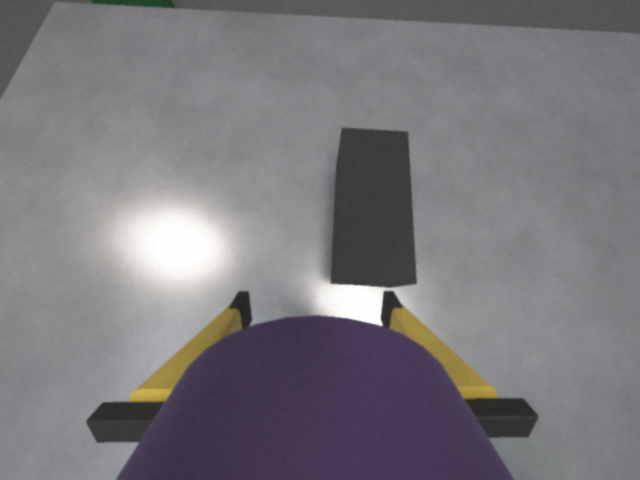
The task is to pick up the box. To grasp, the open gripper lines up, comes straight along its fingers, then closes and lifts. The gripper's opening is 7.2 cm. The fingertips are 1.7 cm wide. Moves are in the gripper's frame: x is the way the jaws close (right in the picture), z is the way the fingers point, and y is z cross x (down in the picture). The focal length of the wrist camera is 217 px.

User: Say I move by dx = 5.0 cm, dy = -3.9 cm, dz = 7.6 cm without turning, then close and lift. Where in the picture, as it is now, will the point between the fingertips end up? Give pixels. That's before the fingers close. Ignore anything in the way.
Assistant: (377, 208)

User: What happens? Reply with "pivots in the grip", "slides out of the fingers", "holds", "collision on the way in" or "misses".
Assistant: holds
